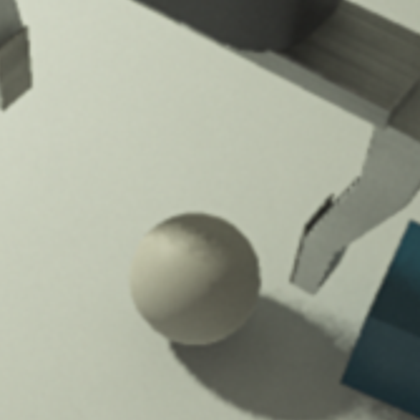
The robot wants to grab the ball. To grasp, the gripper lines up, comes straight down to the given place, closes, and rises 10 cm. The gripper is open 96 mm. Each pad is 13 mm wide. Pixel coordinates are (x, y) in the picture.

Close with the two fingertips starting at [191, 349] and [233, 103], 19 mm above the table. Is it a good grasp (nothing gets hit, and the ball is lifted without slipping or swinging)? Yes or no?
Yes
